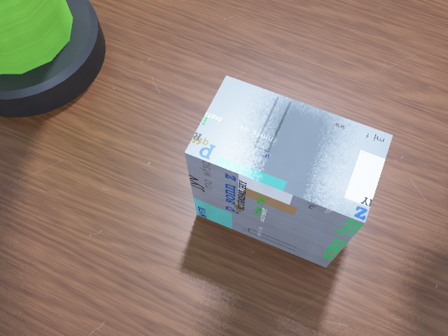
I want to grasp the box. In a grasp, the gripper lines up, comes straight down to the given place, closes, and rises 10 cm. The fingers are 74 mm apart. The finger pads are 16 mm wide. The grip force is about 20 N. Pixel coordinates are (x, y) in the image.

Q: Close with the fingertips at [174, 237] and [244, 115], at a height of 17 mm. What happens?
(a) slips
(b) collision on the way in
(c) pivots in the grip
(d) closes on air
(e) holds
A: e
